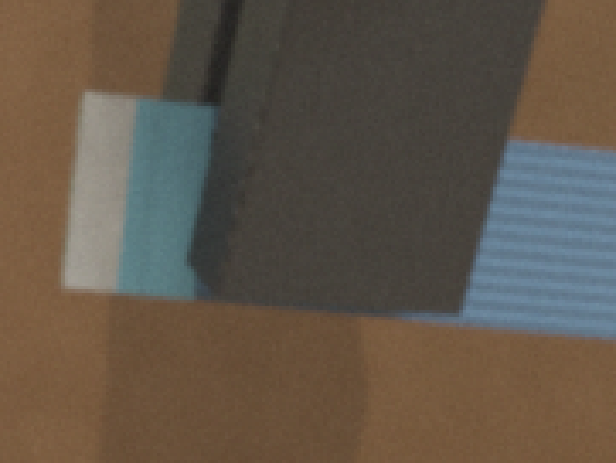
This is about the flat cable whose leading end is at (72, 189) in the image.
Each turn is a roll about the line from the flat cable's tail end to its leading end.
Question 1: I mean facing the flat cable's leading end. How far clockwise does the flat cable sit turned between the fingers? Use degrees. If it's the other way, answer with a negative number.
-19
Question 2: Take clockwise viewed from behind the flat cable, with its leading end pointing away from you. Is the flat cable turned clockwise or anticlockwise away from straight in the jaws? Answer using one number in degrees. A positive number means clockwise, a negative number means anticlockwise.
19
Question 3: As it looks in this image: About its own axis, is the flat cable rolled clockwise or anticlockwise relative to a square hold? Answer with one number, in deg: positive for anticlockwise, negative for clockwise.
19
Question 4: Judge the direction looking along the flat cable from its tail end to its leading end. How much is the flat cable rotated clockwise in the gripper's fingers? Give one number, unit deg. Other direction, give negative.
19
